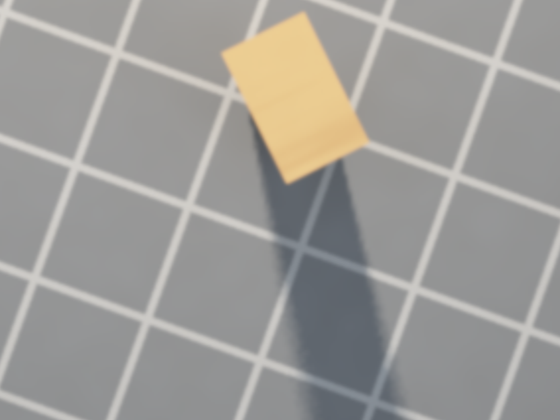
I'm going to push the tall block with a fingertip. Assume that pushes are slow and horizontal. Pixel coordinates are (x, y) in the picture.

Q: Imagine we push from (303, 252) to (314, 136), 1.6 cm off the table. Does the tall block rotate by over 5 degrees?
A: Yes
